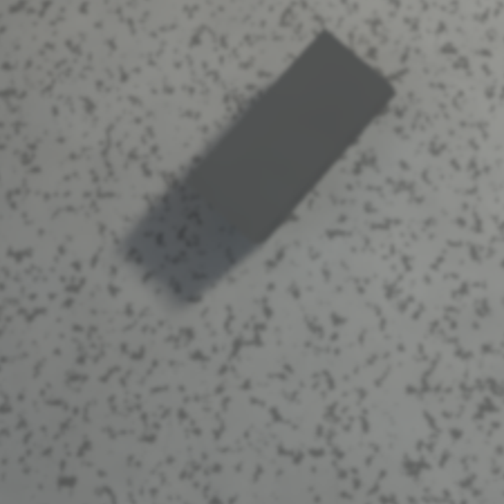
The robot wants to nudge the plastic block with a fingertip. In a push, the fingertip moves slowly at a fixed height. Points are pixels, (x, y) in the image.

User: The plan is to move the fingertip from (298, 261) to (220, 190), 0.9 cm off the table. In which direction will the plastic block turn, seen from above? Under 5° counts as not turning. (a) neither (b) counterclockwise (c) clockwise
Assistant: c
